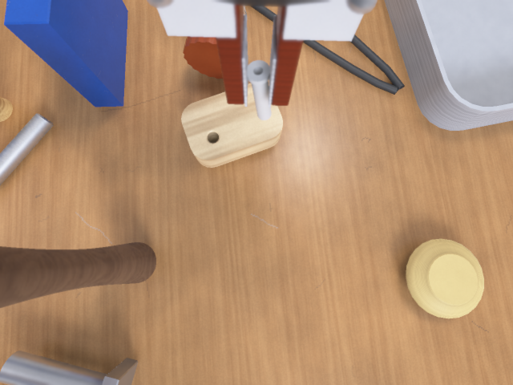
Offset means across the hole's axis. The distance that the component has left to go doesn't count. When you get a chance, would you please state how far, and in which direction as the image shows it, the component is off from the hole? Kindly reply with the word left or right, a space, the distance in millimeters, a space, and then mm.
right 26.5 mm
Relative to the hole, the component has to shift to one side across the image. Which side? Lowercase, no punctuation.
left
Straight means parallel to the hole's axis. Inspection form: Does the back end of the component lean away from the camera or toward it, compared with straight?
The back end leans 4° away from the camera.
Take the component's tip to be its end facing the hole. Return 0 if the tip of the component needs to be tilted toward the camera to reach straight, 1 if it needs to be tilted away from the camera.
1
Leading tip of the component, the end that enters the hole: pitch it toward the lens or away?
Away
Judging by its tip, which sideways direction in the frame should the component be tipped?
Left
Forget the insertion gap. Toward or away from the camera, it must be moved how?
Away from the camera
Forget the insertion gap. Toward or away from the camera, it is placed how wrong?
Too much toward the camera
